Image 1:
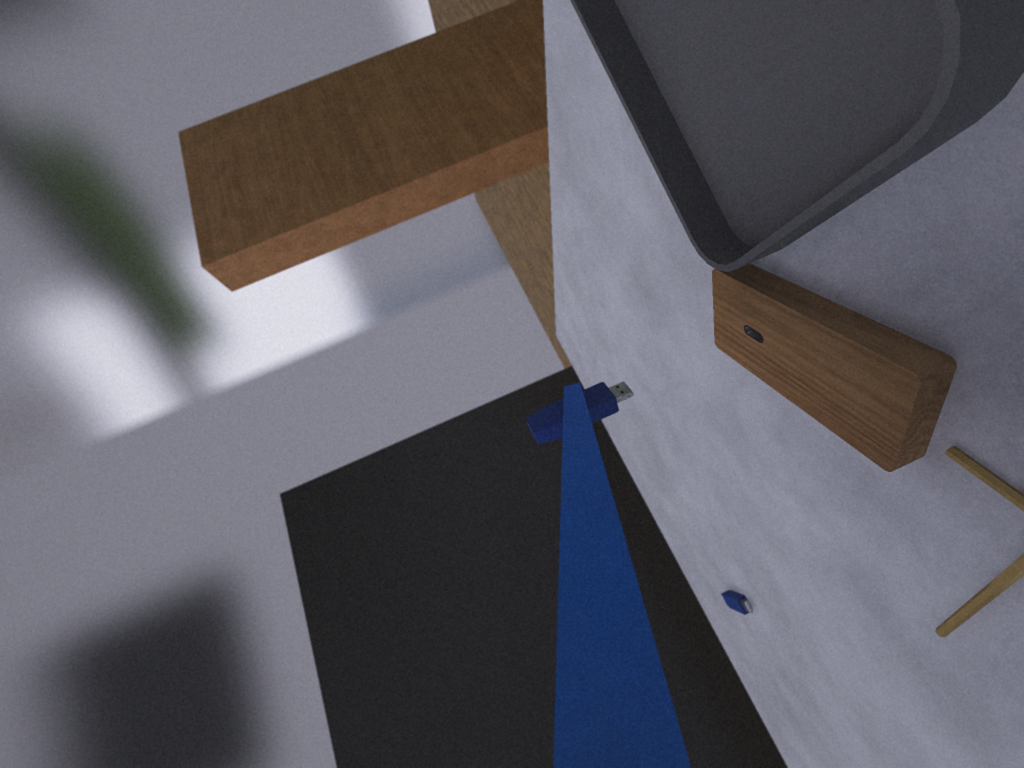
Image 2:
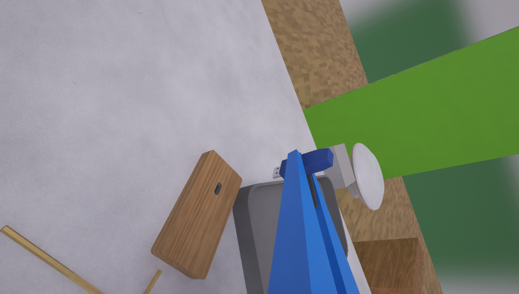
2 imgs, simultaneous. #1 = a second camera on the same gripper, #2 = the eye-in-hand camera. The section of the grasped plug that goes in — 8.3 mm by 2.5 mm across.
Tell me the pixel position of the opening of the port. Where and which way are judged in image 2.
(218, 188)
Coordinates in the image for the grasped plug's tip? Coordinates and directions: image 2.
(274, 173)
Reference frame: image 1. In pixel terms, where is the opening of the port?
(753, 333)
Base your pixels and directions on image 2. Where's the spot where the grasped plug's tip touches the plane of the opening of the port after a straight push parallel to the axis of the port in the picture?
(218, 187)
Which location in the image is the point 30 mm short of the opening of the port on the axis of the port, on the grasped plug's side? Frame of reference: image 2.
(249, 180)
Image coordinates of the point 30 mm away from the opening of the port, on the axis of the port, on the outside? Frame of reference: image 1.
(680, 366)
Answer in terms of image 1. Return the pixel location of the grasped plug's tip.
(628, 388)
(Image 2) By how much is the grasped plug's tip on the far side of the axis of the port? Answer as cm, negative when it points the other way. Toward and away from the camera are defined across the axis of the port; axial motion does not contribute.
+0.04
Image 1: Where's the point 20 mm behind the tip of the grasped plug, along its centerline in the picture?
(578, 410)
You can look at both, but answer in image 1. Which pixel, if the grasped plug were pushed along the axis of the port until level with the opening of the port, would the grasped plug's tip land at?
(751, 333)
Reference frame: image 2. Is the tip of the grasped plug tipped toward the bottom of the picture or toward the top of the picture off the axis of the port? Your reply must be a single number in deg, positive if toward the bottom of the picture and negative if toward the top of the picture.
+1
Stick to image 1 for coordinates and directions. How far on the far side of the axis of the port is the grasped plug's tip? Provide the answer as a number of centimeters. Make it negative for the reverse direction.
+0.07
